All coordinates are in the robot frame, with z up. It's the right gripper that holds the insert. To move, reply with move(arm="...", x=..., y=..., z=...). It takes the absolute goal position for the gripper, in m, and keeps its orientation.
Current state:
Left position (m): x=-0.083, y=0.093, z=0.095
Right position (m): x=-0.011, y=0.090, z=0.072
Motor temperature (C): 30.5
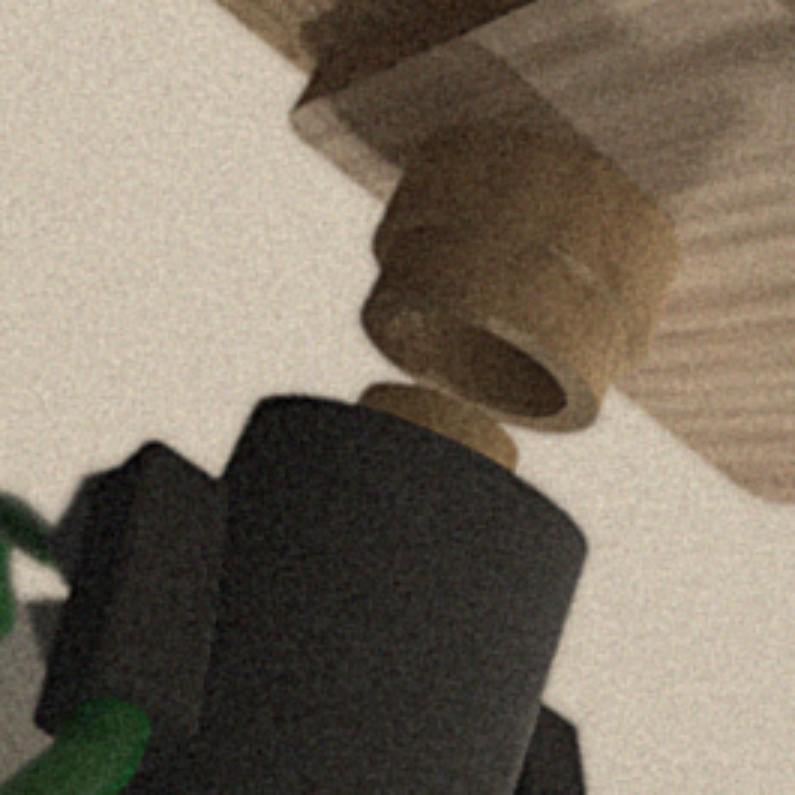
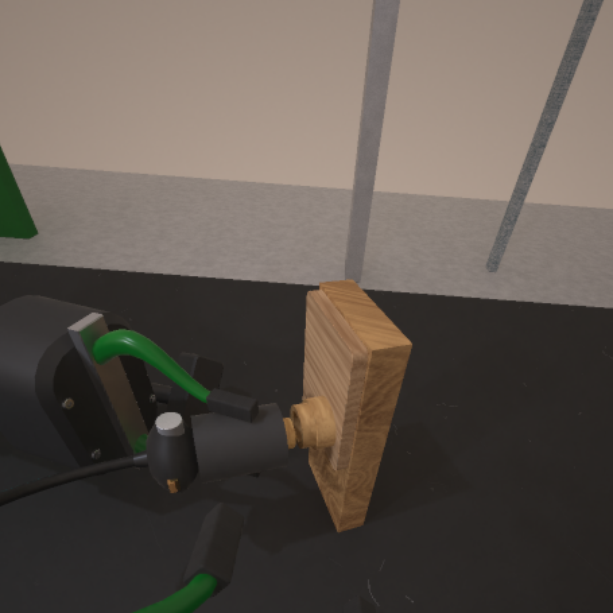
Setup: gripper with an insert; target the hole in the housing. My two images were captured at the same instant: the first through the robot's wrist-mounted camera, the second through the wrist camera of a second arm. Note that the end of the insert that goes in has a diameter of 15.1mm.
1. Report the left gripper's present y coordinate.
0.093
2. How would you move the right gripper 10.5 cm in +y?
move(arm="right", x=-0.011, y=0.195, z=0.072)
